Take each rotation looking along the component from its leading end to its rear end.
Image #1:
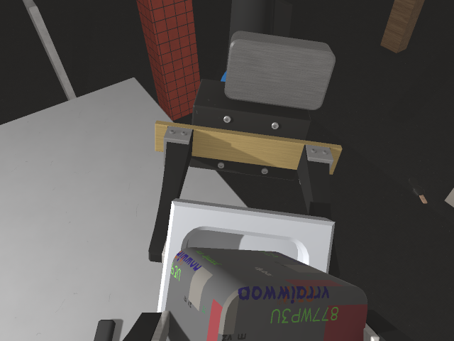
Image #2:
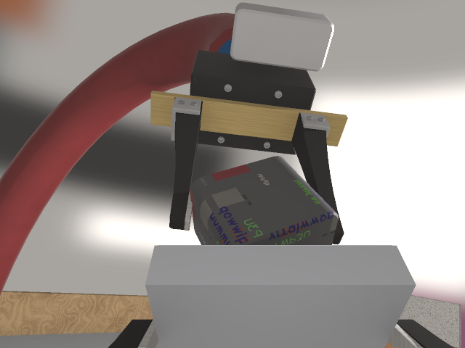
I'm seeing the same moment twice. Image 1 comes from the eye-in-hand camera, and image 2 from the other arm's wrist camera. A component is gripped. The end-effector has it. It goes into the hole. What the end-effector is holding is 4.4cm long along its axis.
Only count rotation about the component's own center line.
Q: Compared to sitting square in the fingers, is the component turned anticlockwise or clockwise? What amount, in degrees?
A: 9° anticlockwise

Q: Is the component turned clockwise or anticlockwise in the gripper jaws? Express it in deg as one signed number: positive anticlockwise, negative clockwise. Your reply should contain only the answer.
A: +9

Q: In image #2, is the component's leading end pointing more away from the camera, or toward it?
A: Toward
